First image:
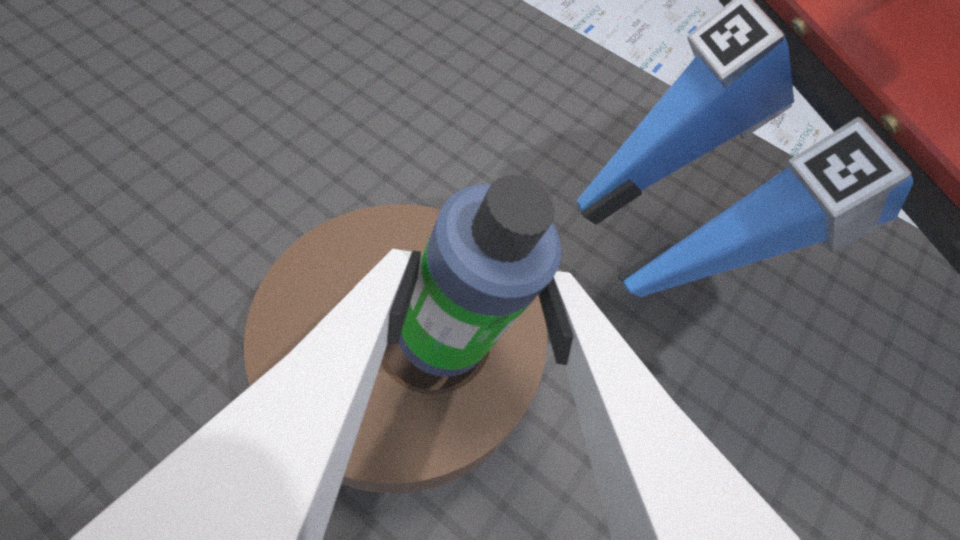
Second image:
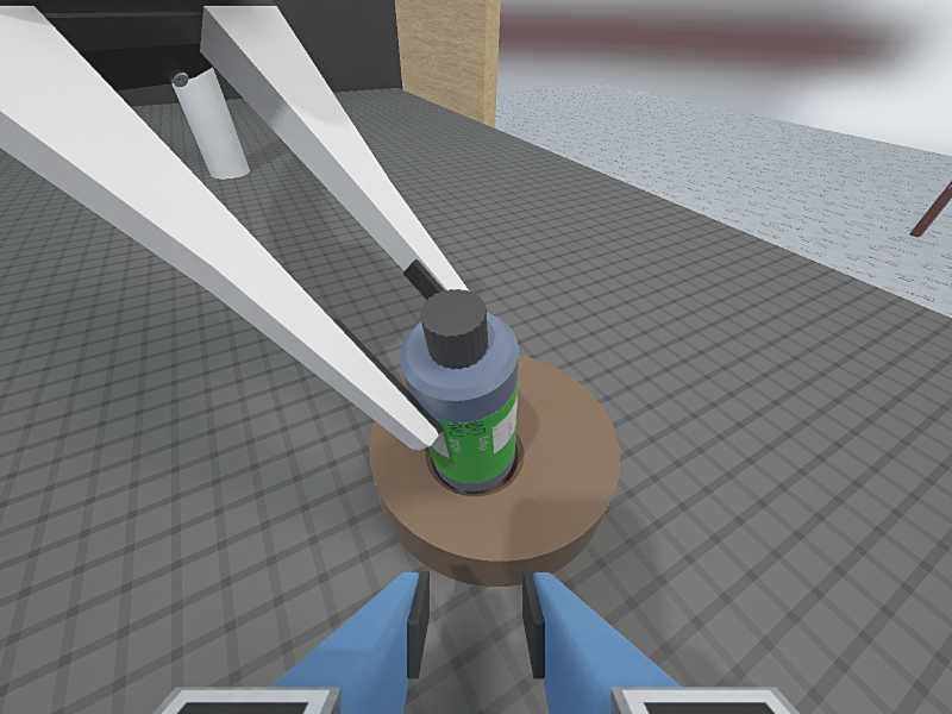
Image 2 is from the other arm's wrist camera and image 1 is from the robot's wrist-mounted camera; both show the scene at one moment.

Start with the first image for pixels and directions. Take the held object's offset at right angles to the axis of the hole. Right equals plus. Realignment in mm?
-2 mm

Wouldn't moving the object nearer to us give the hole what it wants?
Yes

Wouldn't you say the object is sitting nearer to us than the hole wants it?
No

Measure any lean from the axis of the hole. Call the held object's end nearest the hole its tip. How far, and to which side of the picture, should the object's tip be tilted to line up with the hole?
10.3° to the right
